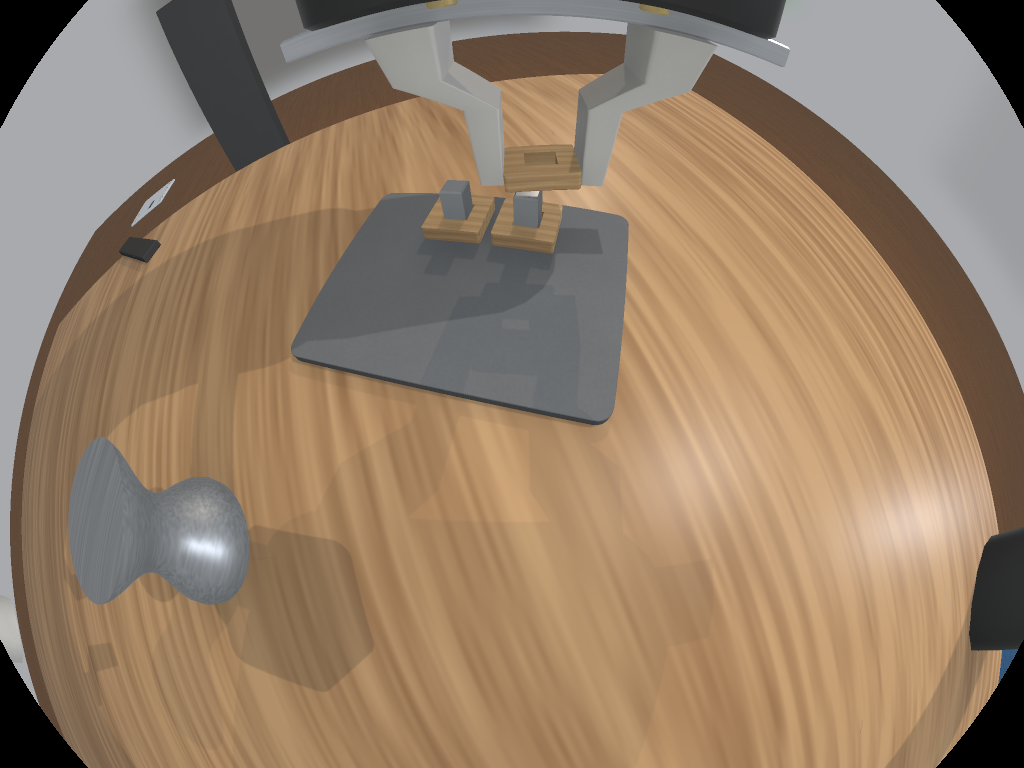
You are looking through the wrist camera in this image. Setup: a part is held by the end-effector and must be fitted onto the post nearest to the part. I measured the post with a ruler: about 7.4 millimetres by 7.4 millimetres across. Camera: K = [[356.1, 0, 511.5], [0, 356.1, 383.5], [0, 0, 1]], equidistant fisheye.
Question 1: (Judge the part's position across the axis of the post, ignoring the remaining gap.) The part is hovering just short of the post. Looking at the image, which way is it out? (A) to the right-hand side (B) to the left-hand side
A
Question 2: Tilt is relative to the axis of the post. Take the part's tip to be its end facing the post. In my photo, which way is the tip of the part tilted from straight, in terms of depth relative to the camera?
Toward the camera
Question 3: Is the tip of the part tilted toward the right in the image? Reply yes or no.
yes
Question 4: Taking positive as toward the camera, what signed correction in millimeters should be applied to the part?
-2.5 mm
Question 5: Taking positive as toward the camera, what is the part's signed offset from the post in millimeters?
+2.5 mm
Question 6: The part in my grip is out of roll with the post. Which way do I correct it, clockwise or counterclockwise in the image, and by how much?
Clockwise, by 13°.
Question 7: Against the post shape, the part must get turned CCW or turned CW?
CW
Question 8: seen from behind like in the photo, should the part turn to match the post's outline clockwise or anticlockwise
clockwise
